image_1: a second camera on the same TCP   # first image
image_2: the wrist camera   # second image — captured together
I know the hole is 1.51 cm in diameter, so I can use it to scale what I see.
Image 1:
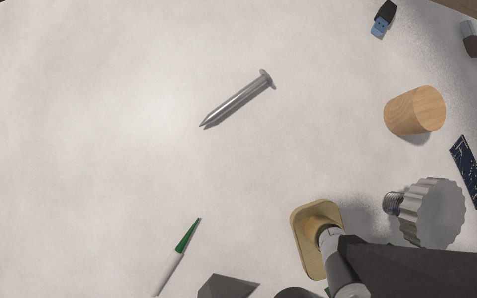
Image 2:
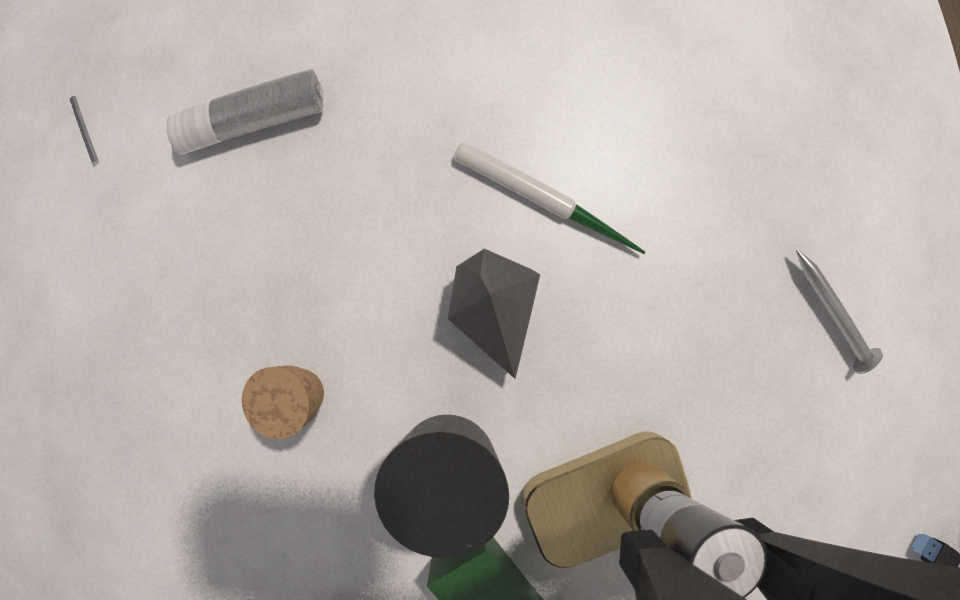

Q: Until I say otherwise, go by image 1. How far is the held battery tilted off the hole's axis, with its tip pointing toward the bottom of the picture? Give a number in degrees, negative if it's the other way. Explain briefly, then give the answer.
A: Tip at [332, 240]
30 mm back along its center line: [343, 269]
If it were straight, that would be at [357, 260]
The difference has a component of 8.7 px toward the bottom of the picture
At about 2.27 px/mm, that's 8.7 / 2.27 = 3.8 mm
Its back end leans asin(3.8 / 30) = 7° that way, so its tip points toward the top of the picture
=> -7

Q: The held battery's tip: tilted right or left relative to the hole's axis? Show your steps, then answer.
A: Tip at [332, 240]
30 mm back along its center line: [343, 269]
If it were straight, that would be at [357, 260]
The difference has a component of 12.9 px left
At about 2.25 px/mm, that's 12.9 / 2.25 = 5.7 mm
Its back end leans asin(5.7 / 30) = 11° that way, so its tip points right
=> Right

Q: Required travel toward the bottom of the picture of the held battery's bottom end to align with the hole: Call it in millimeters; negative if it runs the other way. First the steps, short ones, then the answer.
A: Tip at [332, 240], hole at [330, 238]
Gap along the axis ≈ 3.8 mm
Pushed straight in, it lands at [330, 238]
Its miss has a component of 0.1 px toward the bottom of the picture
Scale that way ≈ 1.84 px/mm
Offset = 0.1 / 1.84 = 0.1 mm
=> -0.1
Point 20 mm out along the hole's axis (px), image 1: [345, 249]
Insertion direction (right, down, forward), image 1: [-0.02, 0.04, 1.00]
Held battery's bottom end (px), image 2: [667, 518]
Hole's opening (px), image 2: [662, 513]
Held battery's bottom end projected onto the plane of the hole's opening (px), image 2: [662, 513]
